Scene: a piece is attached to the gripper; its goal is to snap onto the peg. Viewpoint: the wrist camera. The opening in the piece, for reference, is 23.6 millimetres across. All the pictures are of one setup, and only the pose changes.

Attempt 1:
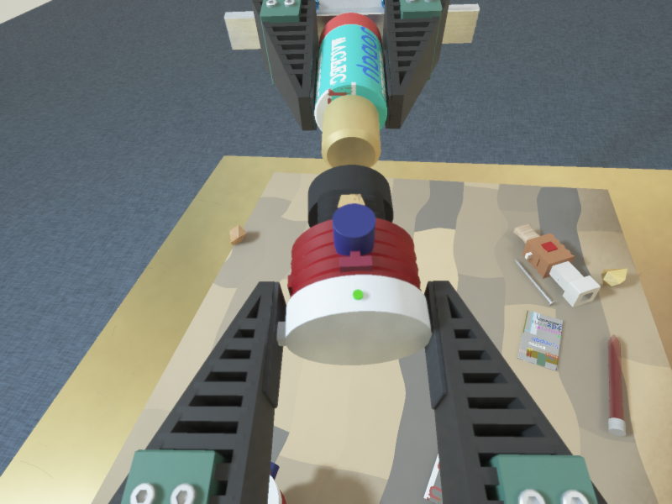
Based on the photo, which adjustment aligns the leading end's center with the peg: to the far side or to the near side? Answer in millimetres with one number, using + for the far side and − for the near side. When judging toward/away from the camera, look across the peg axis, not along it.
-4

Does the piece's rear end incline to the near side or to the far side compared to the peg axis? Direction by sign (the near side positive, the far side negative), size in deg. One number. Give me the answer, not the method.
0

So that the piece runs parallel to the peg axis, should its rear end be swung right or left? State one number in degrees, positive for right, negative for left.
-3

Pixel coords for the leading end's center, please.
[349, 194]

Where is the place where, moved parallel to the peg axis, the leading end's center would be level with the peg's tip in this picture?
[349, 164]

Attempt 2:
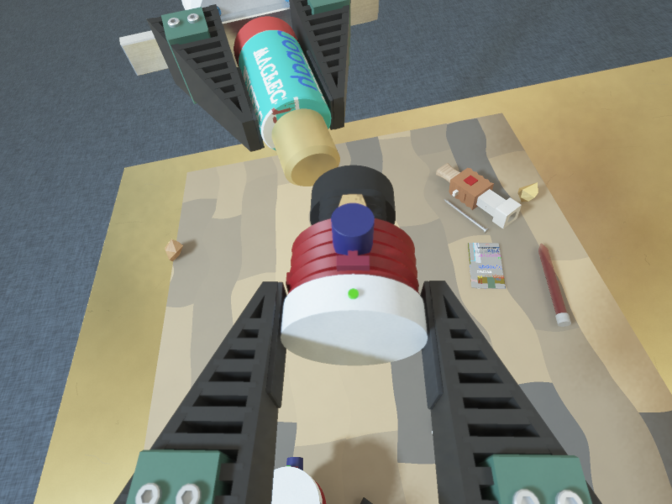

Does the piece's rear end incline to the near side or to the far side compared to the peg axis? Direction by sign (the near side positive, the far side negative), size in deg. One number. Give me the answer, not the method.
+11

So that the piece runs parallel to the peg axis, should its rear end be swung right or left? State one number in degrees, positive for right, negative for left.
+17

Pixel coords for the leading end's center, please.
[352, 194]

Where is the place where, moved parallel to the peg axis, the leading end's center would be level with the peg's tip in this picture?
[338, 161]

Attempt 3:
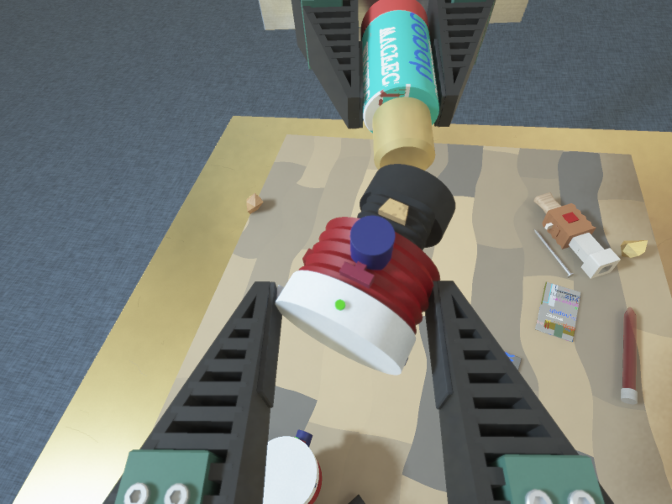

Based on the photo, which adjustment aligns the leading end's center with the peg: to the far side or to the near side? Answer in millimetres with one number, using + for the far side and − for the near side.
+3

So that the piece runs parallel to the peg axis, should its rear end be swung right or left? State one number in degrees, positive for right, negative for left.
+27

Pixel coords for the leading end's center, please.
[413, 194]

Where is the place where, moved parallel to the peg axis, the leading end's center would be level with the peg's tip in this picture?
[410, 157]
